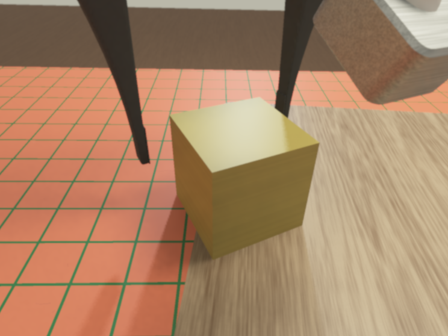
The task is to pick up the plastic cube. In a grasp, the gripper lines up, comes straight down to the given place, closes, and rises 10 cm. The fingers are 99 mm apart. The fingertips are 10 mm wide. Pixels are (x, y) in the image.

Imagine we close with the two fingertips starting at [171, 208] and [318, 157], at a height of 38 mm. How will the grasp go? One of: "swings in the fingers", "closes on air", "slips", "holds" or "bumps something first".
holds
